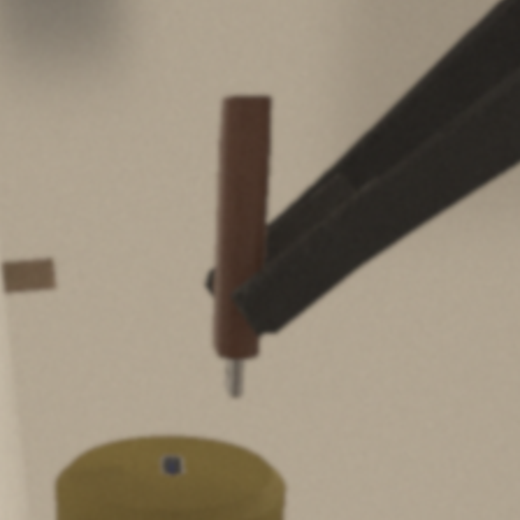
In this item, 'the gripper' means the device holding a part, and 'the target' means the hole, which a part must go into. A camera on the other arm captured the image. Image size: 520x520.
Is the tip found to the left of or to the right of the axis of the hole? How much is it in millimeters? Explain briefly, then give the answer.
Tip at (233, 391), hole at (172, 465)
Gap along the axis ≈ 11.9 mm
Pushed straight in, it lands at (230, 456)
Its miss has a component of 58.1 px right
Scale that way ≈ 5.66 px/mm
Offset = 58.1 / 5.66 = 10.3 mm
Answer: right, 10.3 mm
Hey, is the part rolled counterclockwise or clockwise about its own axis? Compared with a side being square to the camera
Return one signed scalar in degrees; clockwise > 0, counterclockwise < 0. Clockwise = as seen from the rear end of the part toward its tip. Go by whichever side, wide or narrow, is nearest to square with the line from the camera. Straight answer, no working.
-8
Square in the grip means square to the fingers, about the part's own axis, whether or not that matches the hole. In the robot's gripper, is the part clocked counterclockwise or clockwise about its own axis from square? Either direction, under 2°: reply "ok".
clockwise
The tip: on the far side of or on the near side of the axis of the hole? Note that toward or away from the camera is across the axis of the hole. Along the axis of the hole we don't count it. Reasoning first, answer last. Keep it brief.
Tip at (233, 391), hole at (172, 465)
Gap along the axis ≈ 11.9 mm
Pushed straight in, it lands at (230, 456)
Its miss has a component of 10.5 px to the far side
Scale that way ≈ 1.99 px/mm
Offset = 10.5 / 1.99 = 5.3 mm
Answer: far side
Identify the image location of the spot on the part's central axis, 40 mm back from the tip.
(244, 138)
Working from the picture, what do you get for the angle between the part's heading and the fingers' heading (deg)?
53°
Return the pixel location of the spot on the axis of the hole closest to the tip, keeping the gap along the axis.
(173, 399)
